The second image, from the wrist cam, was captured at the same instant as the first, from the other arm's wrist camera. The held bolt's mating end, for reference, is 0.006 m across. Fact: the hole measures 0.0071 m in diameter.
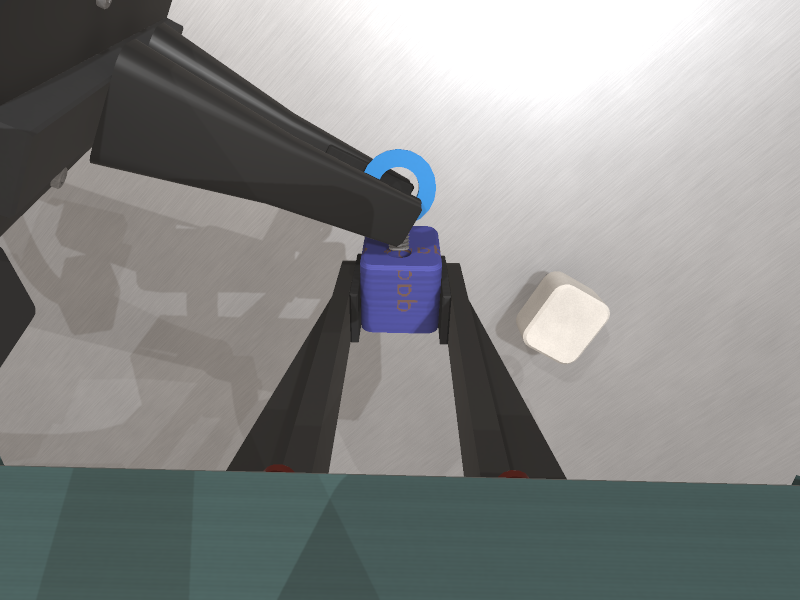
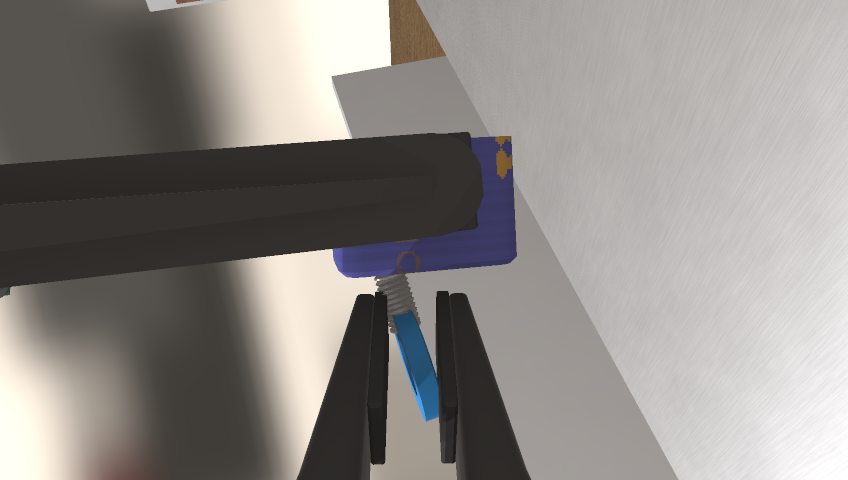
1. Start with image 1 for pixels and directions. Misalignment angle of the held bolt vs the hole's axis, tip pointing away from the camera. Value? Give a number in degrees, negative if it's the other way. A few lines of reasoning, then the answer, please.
Tip at (398, 248)
20 mm back along its center line: (398, 176)
If it were straight, that would be at (400, 179)
The difference has a component of 5.1 px further from the camera
At about 1.14 px/mm, that's 5.1 / 1.14 = 4.5 mm
Its back end leans asin(4.5 / 20) = 13° that way, so its tip points nearer to the camera
Answer: -13

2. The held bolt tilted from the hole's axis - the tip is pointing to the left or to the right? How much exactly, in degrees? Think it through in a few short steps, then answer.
Tip at (398, 248)
20 mm back along its center line: (398, 176)
If it were straight, that would be at (400, 179)
The difference has a component of 2.1 px to the left
At about 3.73 px/mm, that's 2.1 / 3.73 = 0.6 mm
Its back end leans asin(0.6 / 20) = 2° that way, so its tip points to the right
Answer: 2° right

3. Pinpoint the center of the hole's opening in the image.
(399, 252)

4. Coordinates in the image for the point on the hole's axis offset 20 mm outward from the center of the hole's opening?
(400, 184)

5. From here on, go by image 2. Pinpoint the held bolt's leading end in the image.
(389, 273)

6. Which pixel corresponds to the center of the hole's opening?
(389, 266)

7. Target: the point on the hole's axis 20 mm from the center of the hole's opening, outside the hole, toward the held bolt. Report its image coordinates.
(396, 376)

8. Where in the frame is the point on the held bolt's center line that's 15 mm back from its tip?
(413, 352)

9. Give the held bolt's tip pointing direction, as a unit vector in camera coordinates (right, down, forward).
[-0.29, -0.95, -0.11]

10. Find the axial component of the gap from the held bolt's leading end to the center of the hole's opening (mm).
1.2

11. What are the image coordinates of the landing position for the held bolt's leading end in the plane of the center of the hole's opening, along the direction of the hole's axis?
(388, 266)

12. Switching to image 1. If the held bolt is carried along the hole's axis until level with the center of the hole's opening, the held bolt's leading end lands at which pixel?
(398, 252)

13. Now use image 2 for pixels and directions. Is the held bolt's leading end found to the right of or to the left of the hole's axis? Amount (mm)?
0.1 mm left
